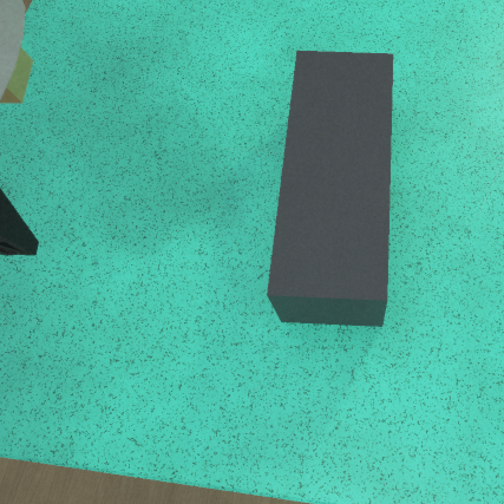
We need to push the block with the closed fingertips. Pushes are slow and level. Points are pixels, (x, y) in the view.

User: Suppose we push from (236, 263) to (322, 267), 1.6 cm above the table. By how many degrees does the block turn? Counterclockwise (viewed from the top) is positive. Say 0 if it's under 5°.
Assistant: 21
